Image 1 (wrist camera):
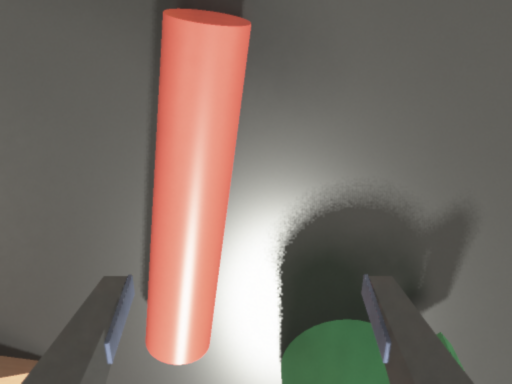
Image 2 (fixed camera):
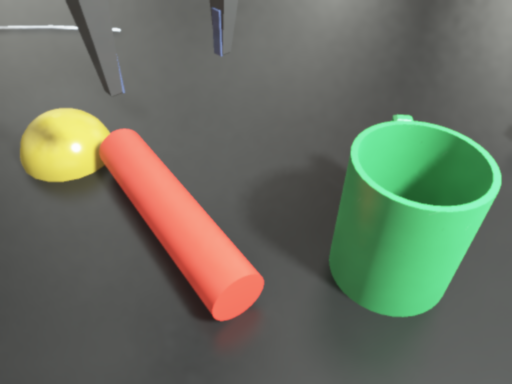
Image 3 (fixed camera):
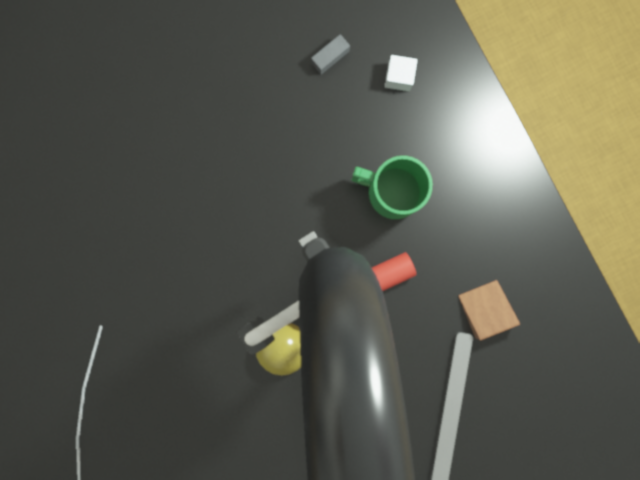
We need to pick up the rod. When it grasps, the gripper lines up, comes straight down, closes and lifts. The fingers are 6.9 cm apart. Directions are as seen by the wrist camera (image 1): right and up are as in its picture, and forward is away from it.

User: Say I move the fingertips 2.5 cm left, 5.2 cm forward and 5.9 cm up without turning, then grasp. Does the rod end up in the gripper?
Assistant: No
